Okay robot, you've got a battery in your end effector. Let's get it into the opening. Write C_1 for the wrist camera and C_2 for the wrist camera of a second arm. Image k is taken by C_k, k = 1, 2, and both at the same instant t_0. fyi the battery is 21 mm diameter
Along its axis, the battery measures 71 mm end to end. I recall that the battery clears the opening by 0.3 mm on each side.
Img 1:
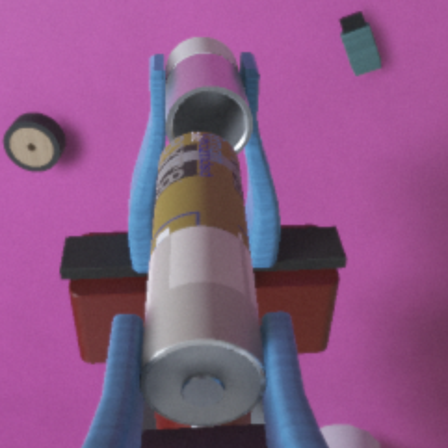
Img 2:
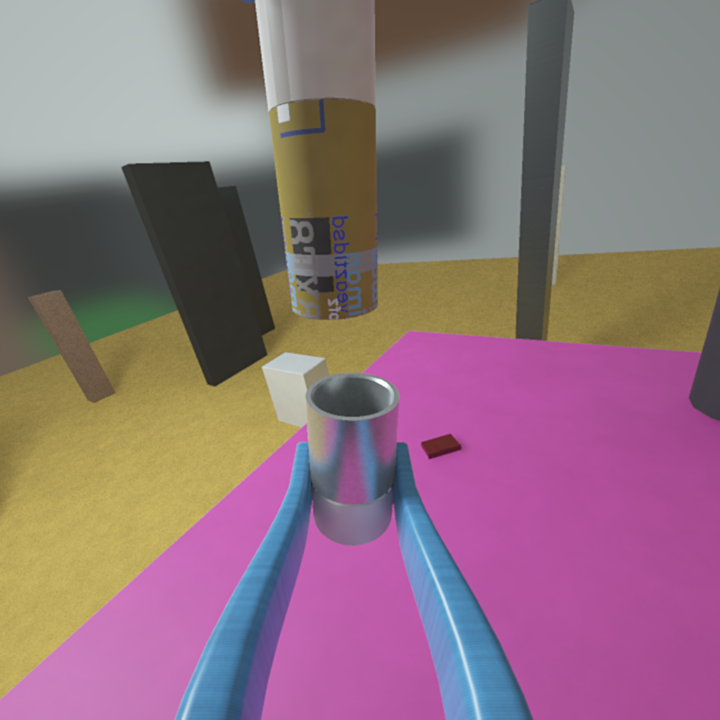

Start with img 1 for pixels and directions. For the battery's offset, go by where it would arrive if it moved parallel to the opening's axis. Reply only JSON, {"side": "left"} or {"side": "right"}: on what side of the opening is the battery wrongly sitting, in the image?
{"side": "left"}
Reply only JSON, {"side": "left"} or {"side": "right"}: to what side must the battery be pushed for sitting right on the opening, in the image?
{"side": "right"}
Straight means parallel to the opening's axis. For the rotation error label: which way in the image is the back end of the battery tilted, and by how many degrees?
Left, 2°
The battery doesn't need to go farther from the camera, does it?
Yes, it does.
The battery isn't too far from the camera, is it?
No, it isn't.
